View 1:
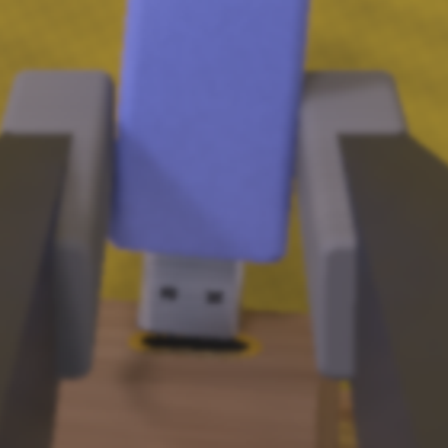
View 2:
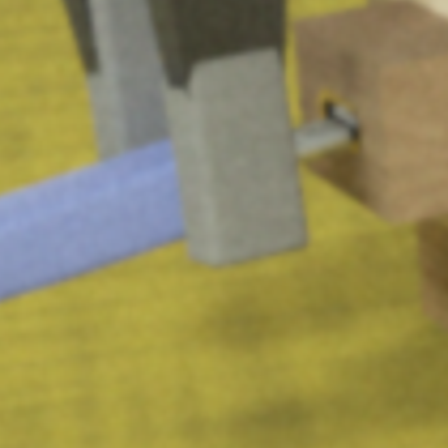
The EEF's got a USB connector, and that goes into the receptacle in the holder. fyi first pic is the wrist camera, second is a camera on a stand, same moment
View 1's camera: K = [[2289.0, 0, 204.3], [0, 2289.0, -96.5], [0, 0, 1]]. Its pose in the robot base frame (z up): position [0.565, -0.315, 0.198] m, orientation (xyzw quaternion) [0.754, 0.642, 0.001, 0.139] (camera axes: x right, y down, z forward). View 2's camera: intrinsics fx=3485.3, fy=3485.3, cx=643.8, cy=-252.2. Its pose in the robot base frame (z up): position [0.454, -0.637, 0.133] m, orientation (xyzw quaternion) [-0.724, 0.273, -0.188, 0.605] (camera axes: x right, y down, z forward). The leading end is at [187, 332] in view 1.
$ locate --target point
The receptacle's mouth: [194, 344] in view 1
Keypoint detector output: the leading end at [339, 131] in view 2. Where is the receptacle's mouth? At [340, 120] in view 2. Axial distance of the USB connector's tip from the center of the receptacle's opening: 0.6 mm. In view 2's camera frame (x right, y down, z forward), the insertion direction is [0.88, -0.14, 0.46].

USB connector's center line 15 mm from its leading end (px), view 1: [205, 147]
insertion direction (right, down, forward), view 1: [0.00, 0.98, 0.22]
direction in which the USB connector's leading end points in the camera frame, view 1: [-0.09, 0.99, 0.08]
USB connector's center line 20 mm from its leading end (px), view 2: [147, 198]
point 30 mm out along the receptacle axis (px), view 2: [48, 181]
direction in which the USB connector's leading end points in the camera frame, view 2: [0.89, -0.28, 0.36]
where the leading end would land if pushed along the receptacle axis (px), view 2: [344, 130]
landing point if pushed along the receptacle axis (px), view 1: [187, 339]

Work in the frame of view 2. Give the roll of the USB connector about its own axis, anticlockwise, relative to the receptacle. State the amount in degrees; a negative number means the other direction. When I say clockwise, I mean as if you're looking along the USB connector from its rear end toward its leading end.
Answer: +10

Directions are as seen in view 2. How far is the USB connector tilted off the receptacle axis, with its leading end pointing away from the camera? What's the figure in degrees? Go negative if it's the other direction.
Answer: -6

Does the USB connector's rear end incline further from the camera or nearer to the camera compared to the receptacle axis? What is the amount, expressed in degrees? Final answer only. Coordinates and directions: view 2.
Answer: 6° further

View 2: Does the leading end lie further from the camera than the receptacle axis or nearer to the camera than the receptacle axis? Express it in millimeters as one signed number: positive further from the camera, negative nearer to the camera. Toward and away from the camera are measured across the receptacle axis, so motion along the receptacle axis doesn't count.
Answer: -0.4

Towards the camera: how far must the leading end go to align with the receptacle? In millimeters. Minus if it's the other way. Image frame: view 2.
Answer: -0.4

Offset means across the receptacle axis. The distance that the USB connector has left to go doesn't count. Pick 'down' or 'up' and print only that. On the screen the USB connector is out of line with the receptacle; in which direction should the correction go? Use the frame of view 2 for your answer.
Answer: up

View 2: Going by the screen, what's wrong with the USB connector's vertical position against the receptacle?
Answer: It's low
